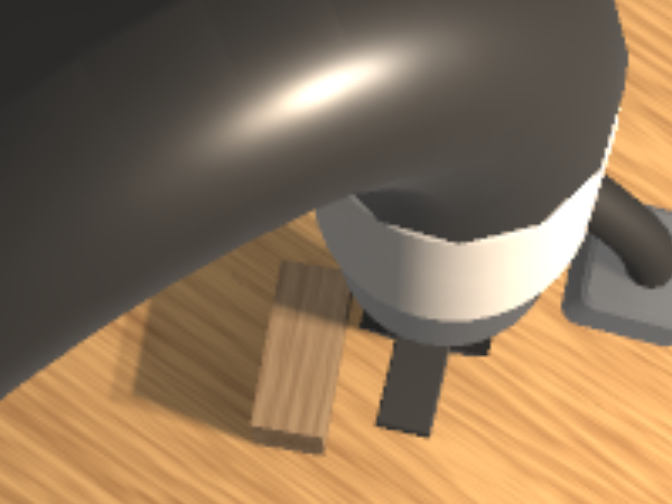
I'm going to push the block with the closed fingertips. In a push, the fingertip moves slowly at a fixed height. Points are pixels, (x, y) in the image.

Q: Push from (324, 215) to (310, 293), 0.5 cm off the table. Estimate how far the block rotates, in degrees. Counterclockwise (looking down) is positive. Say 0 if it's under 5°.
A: 0
